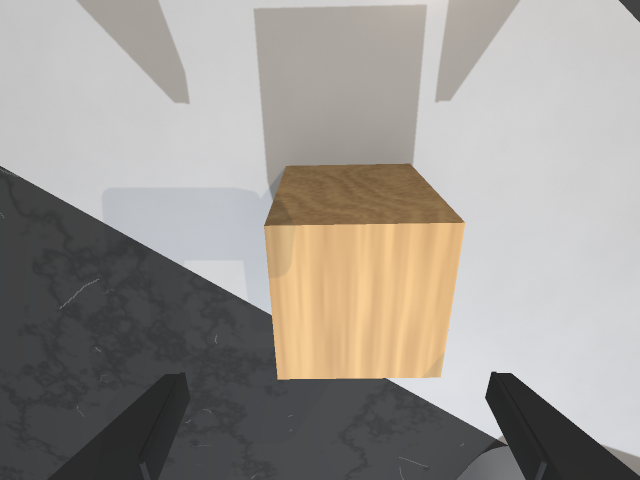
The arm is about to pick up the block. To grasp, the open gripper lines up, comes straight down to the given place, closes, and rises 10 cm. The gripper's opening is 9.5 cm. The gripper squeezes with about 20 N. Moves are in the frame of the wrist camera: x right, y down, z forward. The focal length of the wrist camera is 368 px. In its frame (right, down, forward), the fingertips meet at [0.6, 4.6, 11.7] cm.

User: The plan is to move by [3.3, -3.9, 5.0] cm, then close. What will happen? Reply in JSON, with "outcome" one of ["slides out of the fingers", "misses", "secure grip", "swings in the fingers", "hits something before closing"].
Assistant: {"outcome": "hits something before closing"}

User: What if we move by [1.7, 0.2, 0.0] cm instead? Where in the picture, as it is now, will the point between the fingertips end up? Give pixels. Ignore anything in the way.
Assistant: [392, 389]

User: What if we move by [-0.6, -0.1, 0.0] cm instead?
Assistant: [318, 382]

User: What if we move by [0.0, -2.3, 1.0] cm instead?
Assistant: [336, 306]

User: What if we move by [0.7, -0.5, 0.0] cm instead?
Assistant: [360, 368]

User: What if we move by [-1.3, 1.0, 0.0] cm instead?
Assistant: [295, 417]

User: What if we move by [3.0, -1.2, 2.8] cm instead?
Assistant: [410, 326]

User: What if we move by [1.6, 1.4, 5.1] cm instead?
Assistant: [366, 372]
